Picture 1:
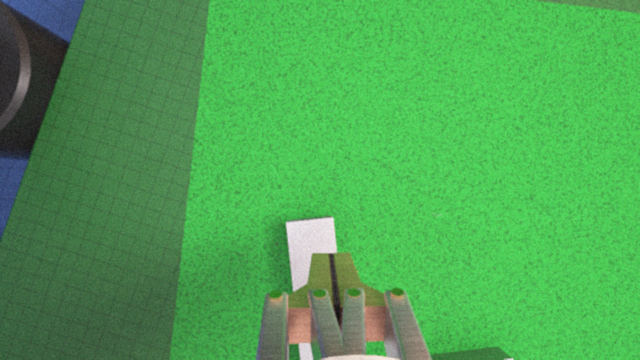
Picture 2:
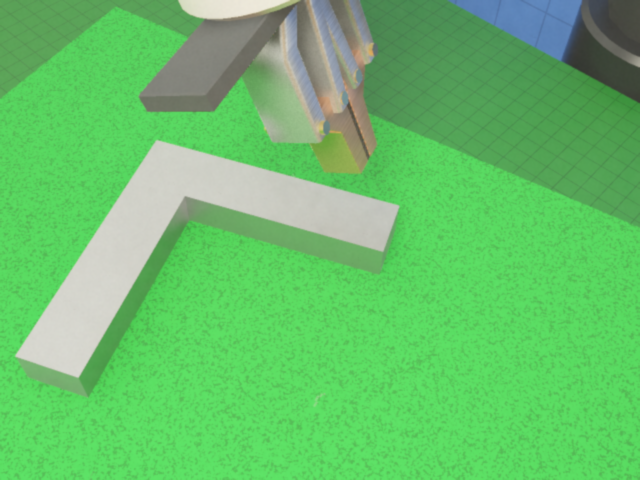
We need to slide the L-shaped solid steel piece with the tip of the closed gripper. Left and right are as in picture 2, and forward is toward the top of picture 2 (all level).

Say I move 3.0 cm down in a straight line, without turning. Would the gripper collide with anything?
No
